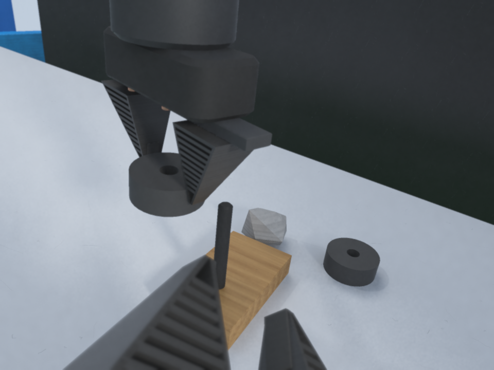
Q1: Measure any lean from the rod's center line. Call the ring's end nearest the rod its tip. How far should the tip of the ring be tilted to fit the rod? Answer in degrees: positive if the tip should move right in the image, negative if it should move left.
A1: +1.8°

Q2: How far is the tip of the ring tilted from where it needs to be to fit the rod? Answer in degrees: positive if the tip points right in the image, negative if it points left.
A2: -1.8°

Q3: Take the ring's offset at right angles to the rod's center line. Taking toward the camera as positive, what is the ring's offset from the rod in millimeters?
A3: 6.3 mm

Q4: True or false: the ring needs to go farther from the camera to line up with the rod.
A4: True

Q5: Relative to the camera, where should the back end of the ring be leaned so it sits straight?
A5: Away from the camera

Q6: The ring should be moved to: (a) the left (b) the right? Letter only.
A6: b

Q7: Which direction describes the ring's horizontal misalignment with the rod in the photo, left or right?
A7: Left
